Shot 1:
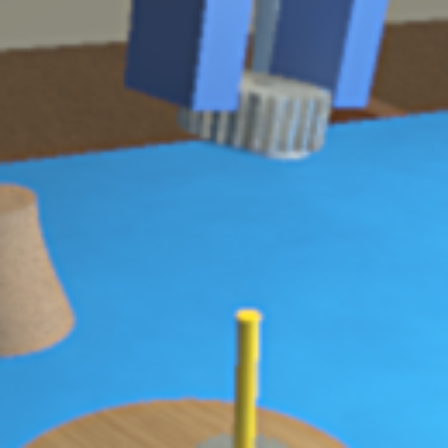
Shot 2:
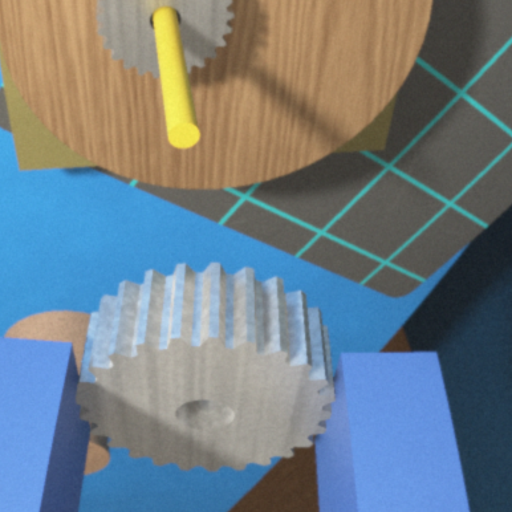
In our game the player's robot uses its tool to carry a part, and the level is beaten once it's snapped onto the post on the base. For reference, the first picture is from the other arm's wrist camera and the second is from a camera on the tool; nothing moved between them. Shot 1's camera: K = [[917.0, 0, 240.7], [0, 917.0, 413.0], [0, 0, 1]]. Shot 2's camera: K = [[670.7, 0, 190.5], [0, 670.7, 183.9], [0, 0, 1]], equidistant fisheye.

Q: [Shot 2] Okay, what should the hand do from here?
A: Swing the part's rear end 8 deg right and 3 deg to the far side, pivoting on its leading end. Shift the part 1 mm right and 3 mm to the near side. Then slide it straight on.
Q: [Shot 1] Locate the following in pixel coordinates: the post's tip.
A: (248, 315)
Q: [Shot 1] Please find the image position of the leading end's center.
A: (249, 133)
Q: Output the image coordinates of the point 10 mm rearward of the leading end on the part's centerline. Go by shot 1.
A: (256, 91)
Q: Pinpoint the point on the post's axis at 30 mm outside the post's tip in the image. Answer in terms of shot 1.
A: (252, 207)
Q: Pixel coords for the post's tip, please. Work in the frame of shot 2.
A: (183, 135)
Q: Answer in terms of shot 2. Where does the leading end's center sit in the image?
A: (207, 345)
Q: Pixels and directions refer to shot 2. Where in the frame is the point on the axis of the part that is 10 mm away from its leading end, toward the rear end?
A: (205, 402)
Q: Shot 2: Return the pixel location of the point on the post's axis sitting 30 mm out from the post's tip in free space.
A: (201, 246)
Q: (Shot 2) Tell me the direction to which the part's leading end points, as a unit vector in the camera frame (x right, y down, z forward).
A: [0.05, -0.63, 0.77]
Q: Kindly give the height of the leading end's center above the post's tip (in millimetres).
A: 48 mm
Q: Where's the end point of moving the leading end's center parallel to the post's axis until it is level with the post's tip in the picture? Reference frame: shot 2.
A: (178, 146)
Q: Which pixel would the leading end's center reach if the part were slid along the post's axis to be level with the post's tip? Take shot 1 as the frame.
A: (243, 310)
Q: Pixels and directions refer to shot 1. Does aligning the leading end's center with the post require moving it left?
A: no
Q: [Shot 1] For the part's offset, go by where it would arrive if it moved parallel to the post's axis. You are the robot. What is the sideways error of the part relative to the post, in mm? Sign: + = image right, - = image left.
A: -1 mm
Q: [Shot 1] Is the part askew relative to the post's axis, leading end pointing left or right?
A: left
